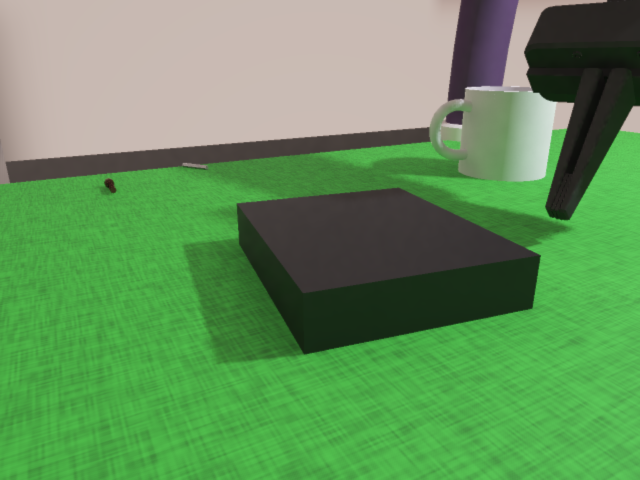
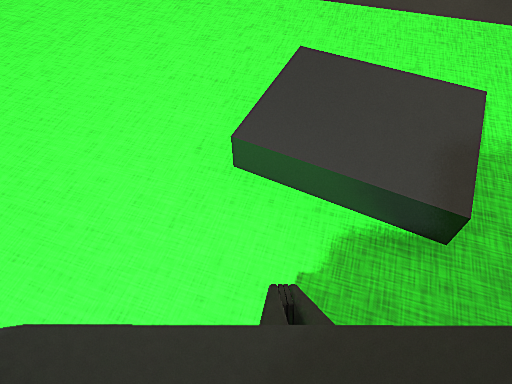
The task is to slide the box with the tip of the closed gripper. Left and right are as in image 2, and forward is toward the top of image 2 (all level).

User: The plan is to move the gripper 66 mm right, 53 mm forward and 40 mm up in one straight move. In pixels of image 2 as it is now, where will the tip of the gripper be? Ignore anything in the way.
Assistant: (442, 138)

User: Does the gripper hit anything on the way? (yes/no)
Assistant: no
